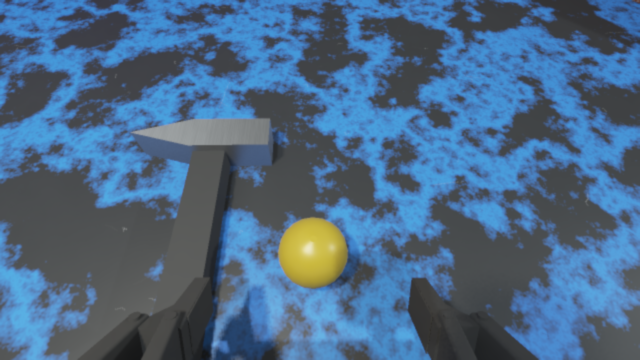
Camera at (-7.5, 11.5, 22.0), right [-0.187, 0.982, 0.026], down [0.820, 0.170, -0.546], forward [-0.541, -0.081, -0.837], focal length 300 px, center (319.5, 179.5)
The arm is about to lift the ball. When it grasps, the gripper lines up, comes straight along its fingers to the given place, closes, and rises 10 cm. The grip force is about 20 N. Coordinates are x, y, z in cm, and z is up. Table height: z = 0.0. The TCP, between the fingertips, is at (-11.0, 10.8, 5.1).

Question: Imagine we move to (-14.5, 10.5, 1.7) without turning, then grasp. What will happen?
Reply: It's held firmly, and lifts cleanly.

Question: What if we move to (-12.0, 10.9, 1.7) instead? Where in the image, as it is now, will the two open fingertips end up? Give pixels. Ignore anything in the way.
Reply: (233, 291) and (396, 290)

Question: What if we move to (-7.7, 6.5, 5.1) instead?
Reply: (100, 347) and (319, 346)

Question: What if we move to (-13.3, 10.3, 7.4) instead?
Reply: (208, 238) and (414, 238)

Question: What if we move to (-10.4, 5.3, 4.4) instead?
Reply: (117, 289) and (308, 289)
